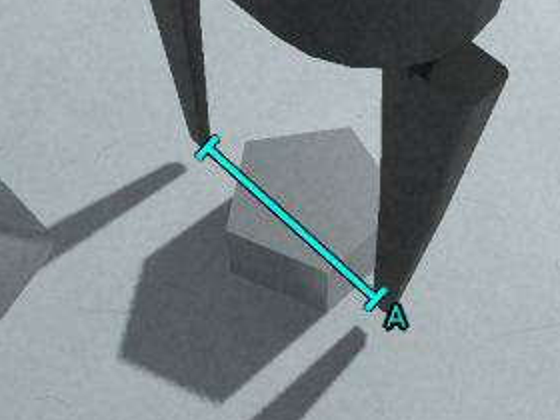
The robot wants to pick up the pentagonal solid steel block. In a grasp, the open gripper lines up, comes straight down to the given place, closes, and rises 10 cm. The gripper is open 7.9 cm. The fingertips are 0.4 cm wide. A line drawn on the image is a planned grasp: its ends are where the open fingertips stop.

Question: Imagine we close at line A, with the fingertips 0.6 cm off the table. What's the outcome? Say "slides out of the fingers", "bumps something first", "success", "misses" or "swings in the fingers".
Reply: success
